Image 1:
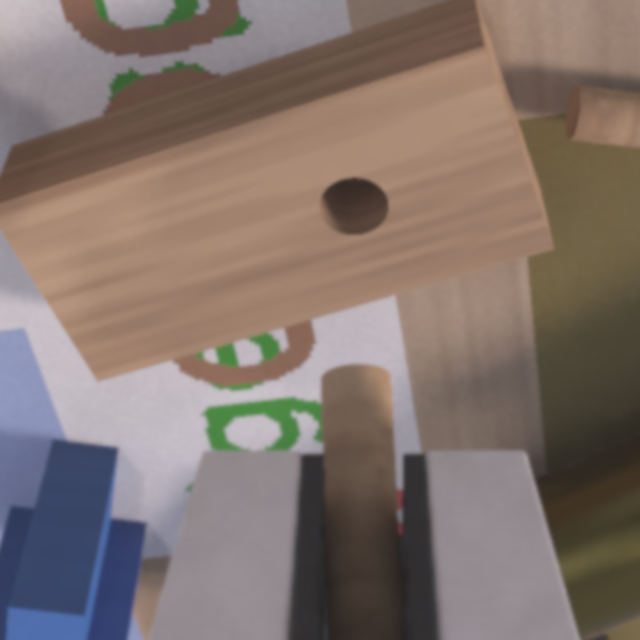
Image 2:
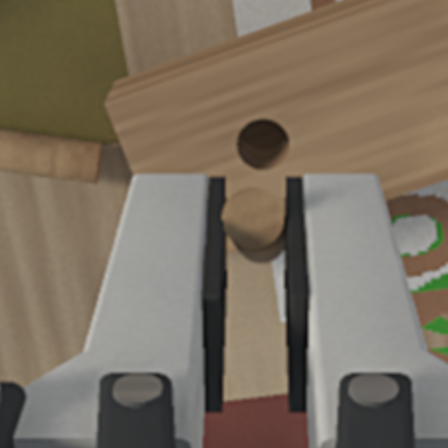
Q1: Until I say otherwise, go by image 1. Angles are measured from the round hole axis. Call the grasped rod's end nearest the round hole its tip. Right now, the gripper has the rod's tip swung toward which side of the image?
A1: Left

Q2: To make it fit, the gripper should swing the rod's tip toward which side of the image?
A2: Right

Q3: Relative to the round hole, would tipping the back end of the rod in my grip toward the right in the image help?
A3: No

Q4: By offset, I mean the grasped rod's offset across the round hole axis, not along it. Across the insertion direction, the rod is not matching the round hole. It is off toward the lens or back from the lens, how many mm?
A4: Toward the lens, 3 mm.

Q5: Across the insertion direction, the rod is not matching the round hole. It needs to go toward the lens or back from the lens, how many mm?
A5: Back from the lens, 3 mm.

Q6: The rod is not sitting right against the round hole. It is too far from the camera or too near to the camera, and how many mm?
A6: Too near to the camera, by 3 mm.

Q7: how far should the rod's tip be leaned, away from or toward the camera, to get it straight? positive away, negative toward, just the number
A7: +25.3°

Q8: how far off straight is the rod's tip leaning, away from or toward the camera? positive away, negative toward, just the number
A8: -25.3°
